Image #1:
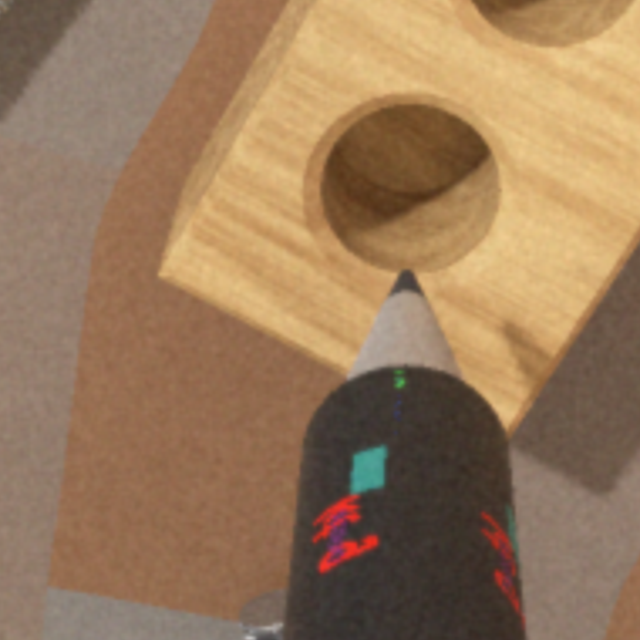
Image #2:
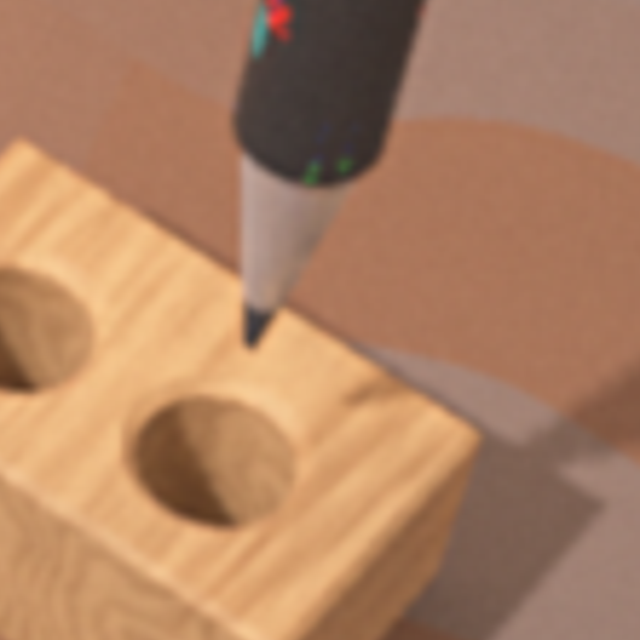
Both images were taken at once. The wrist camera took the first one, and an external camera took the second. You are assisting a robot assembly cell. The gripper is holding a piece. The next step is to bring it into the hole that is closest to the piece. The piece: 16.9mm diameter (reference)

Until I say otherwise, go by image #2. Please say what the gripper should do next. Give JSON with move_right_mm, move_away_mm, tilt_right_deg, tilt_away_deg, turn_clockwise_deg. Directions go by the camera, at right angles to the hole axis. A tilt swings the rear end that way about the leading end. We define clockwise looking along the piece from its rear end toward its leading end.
{"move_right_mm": -0.6, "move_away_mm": 0.3, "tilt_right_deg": 0, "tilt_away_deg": 0, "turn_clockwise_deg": 0}
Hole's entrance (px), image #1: (410, 196)
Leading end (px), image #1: (406, 277)
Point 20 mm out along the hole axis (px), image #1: (410, 264)
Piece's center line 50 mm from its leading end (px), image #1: (405, 518)
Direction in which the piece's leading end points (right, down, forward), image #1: [0.03, -0.37, 0.93]
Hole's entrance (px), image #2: (217, 451)
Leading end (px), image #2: (250, 345)
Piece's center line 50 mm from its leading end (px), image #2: (324, 67)
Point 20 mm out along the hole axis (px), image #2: (243, 351)
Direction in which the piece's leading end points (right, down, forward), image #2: [-0.05, 0.62, 0.78]
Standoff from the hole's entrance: 21.9 mm
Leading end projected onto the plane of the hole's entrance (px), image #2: (222, 454)
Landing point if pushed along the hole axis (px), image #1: (407, 201)
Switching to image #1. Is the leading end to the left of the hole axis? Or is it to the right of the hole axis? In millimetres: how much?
Left, 0.3 mm
